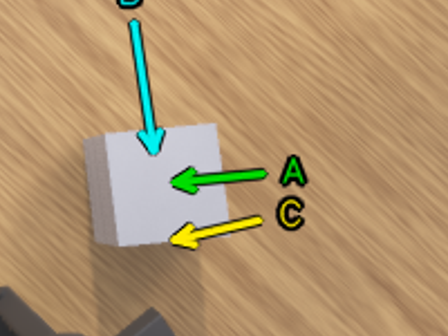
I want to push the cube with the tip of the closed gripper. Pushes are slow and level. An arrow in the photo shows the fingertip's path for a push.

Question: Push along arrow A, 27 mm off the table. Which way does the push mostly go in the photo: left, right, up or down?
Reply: left

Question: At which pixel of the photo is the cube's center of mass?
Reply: (153, 185)

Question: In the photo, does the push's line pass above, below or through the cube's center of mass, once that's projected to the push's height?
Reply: Through it

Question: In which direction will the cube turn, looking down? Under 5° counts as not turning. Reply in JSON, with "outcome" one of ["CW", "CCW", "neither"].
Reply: {"outcome": "neither"}
